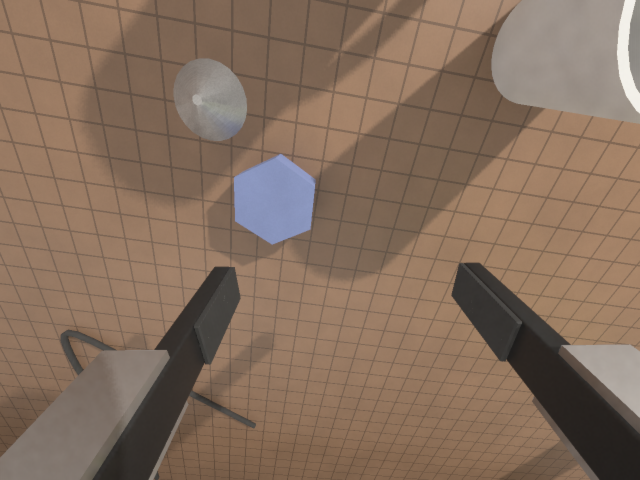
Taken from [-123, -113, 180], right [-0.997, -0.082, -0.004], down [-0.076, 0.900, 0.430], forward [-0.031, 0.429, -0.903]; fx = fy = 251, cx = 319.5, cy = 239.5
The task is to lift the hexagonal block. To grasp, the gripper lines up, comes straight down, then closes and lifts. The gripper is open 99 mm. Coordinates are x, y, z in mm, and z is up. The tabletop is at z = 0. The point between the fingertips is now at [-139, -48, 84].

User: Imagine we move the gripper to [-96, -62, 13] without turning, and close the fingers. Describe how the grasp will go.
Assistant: It's held firmly, and lifts cleanly.

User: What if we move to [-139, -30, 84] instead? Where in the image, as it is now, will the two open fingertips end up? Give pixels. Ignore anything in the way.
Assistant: [240, 312] and [443, 310]

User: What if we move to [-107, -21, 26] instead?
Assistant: [218, 263] and [357, 261]
